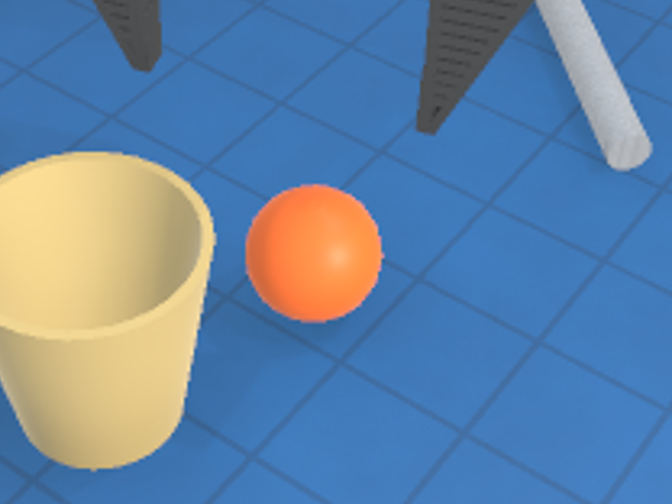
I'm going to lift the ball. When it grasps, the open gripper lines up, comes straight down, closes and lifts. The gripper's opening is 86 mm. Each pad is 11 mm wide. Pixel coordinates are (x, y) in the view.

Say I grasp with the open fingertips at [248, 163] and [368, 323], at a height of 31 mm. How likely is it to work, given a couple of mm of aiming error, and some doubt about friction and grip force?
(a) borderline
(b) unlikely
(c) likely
a
